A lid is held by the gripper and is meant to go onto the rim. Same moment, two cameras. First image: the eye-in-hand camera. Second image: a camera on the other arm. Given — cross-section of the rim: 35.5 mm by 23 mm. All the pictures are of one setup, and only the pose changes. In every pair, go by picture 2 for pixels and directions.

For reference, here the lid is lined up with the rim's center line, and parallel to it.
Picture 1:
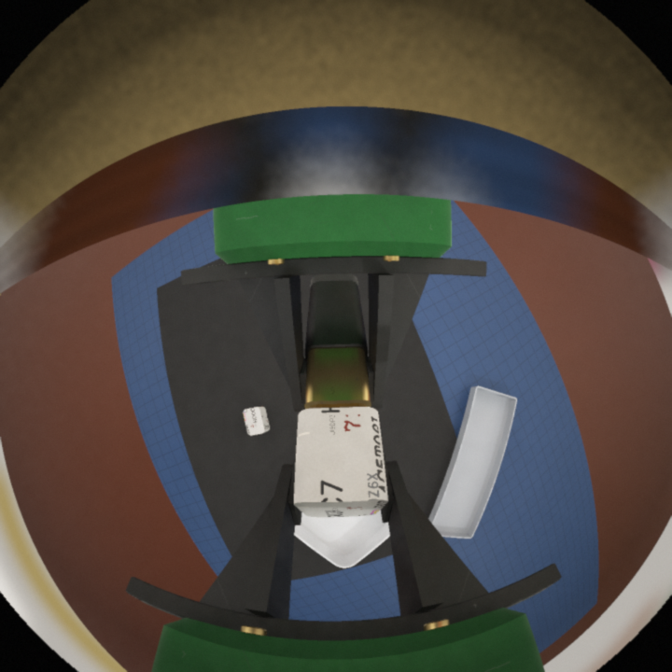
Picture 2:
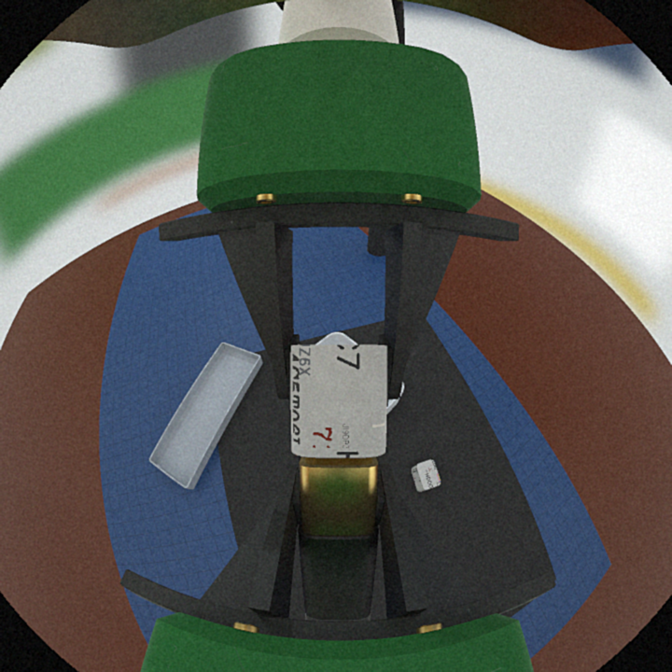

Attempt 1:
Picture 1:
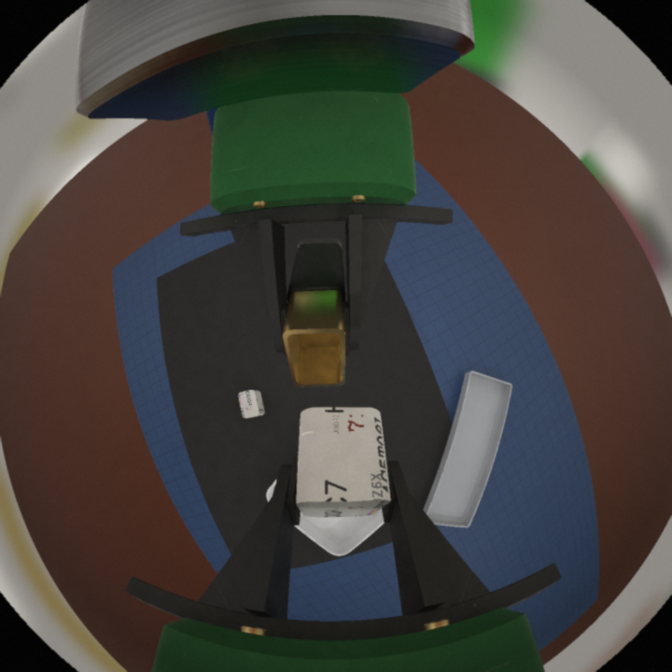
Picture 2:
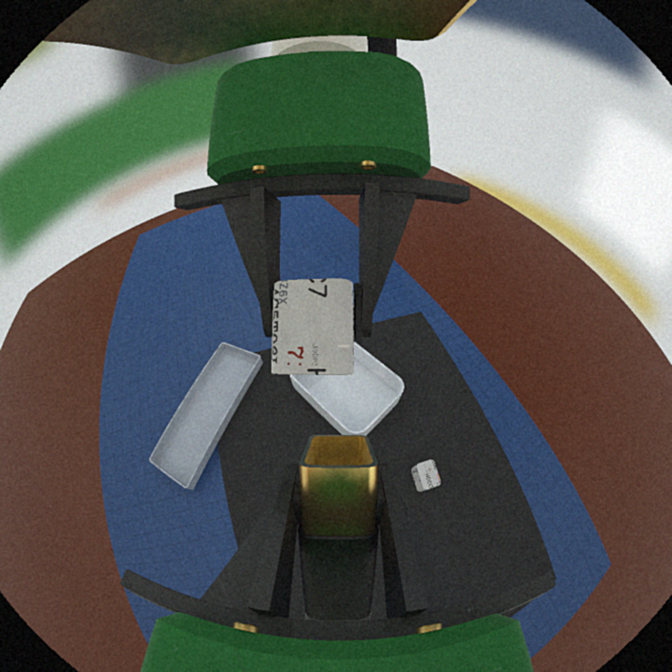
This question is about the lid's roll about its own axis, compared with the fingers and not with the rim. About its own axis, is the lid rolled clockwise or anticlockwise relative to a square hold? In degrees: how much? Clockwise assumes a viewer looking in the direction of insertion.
4 degrees clockwise
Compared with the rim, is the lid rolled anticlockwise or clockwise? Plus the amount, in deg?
4 degrees clockwise
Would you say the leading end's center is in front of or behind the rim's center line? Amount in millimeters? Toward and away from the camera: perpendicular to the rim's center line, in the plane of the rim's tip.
12.7 mm behind
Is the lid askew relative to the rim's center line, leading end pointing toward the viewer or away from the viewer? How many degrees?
0 degrees

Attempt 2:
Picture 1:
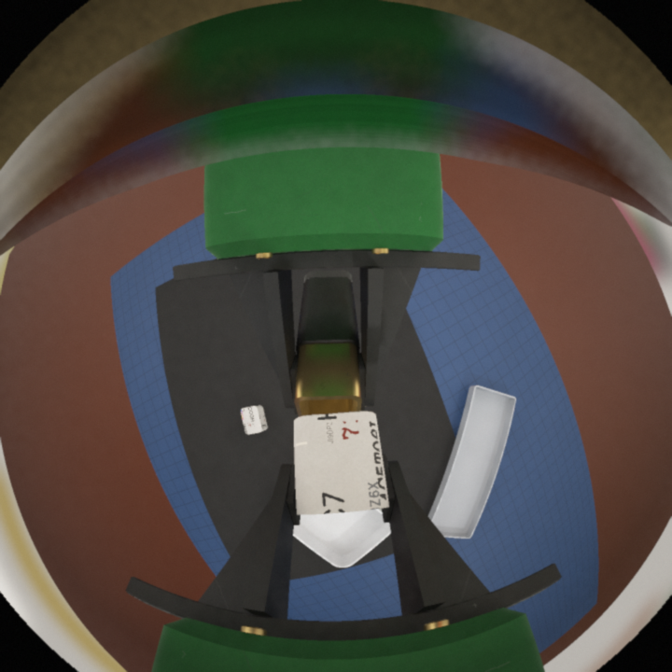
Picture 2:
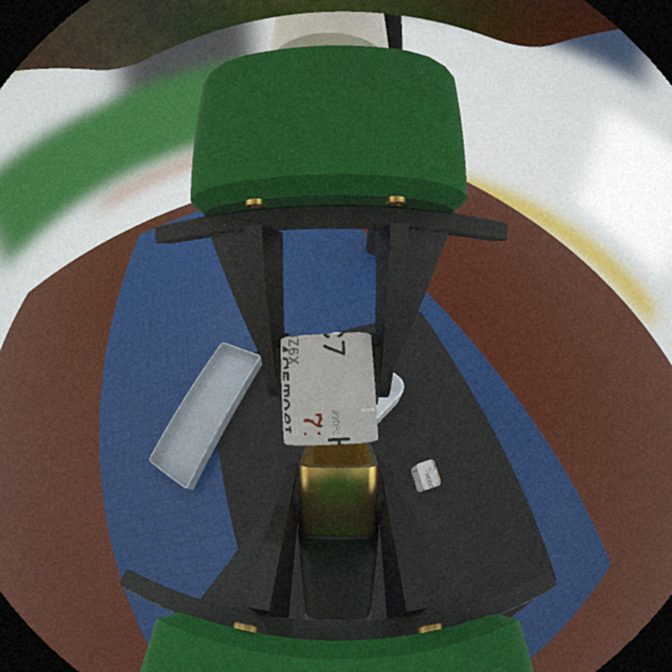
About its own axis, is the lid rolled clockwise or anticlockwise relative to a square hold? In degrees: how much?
0 degrees
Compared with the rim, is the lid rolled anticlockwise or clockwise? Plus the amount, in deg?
0 degrees
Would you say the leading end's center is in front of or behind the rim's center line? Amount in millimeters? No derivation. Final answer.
0.1 mm behind
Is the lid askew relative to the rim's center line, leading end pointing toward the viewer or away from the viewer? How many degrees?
8 degrees toward
